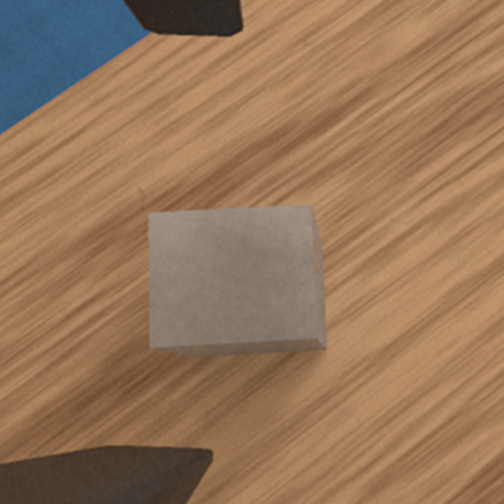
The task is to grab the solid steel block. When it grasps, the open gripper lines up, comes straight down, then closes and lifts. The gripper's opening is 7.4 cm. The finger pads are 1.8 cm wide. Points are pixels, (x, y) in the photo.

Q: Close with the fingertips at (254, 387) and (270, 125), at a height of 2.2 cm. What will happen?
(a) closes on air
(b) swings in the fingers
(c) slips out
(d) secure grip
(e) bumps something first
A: d
